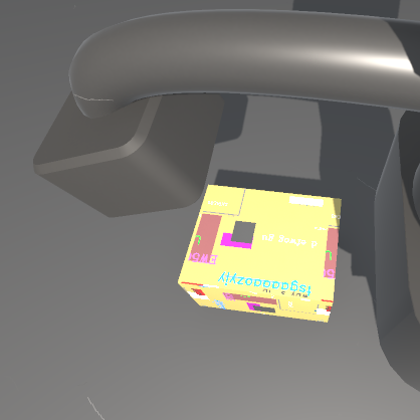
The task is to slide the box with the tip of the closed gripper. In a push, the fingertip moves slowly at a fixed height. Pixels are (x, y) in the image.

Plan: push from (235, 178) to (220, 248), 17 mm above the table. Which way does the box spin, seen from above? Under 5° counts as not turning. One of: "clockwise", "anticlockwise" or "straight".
anticlockwise

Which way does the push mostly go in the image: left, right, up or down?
down
